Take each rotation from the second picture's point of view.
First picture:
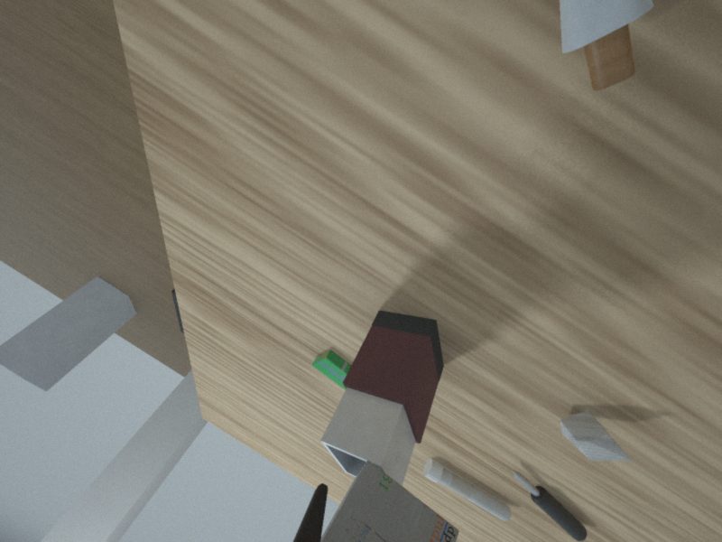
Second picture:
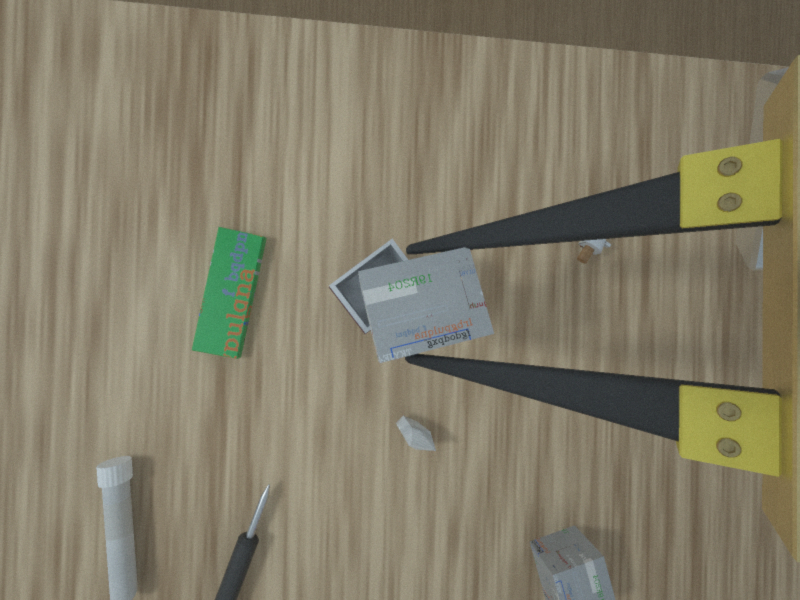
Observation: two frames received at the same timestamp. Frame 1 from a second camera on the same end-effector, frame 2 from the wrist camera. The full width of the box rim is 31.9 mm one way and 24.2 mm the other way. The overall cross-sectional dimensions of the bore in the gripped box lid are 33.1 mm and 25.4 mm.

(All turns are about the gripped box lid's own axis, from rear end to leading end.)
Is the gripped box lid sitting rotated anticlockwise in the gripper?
Yes
